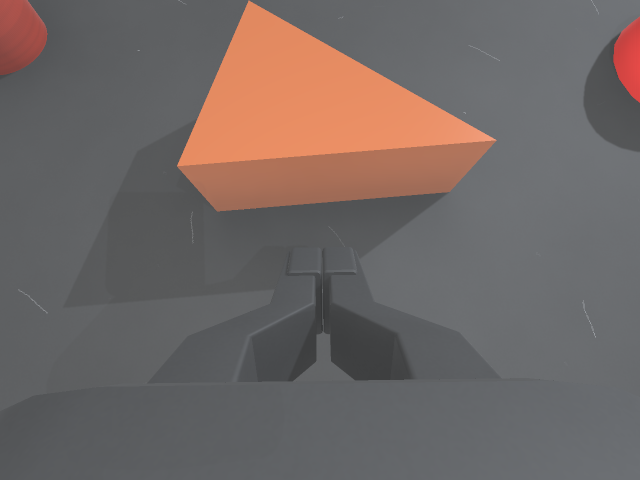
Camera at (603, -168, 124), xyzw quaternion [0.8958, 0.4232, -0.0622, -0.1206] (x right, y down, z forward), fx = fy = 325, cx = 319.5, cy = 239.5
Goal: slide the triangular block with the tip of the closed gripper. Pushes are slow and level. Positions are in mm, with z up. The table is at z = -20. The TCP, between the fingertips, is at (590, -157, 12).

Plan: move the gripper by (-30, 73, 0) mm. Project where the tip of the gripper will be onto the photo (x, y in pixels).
(414, 105)

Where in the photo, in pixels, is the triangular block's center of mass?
(307, 132)

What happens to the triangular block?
It slides, and turns counterclockwise by about 35° (seen from above).
